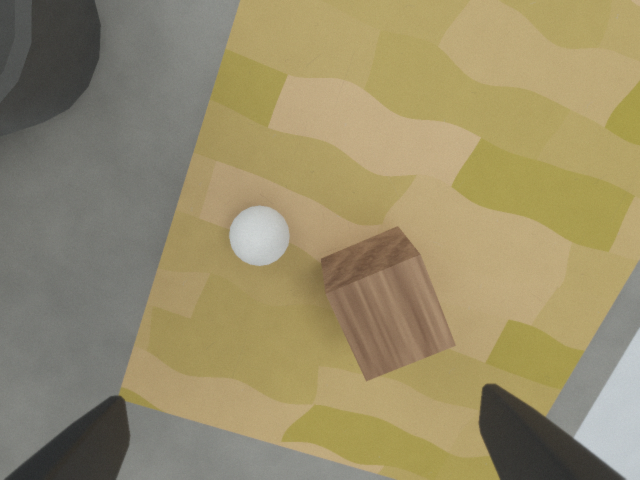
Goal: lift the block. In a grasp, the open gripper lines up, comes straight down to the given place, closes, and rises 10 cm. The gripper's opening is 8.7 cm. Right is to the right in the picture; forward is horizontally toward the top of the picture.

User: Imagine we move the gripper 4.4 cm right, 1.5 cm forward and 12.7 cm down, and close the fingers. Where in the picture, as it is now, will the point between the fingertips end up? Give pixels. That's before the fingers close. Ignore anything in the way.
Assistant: [390, 223]

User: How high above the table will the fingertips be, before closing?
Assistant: 2.2 cm

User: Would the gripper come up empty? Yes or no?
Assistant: Yes
